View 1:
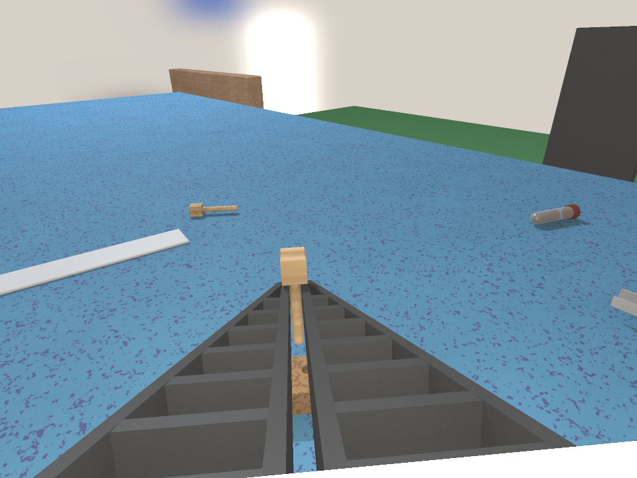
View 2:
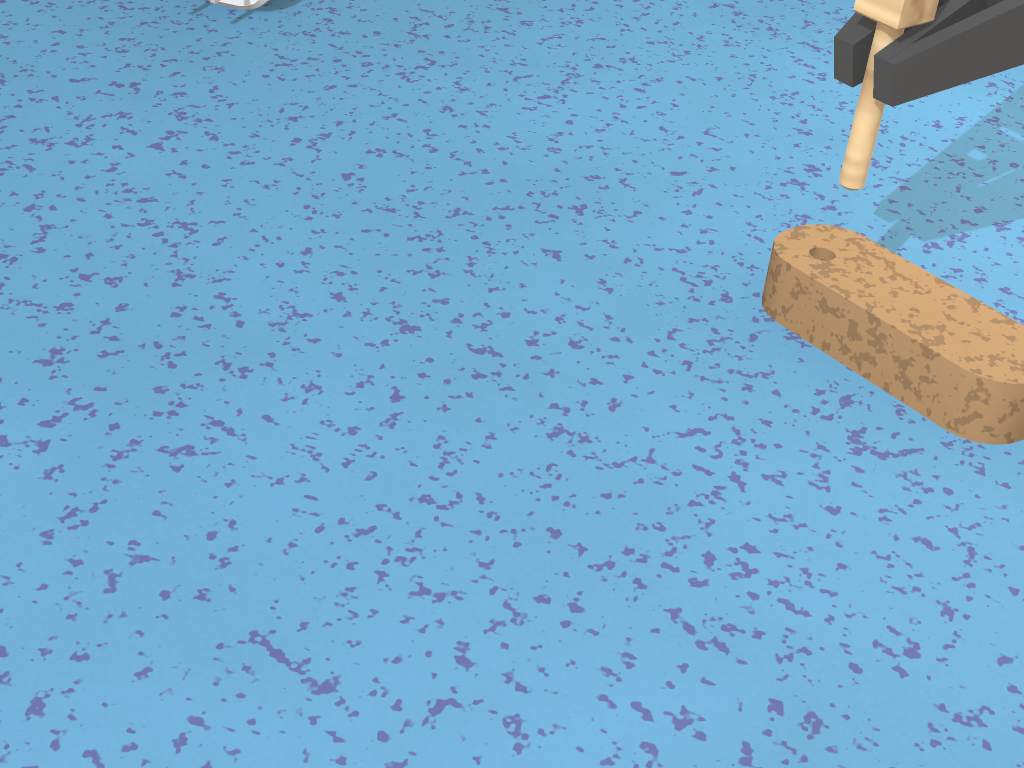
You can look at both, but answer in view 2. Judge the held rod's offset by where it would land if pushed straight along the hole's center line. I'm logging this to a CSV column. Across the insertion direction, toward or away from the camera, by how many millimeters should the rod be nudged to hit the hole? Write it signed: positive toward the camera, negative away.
-2.5

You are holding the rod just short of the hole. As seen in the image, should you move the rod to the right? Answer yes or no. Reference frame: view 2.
No
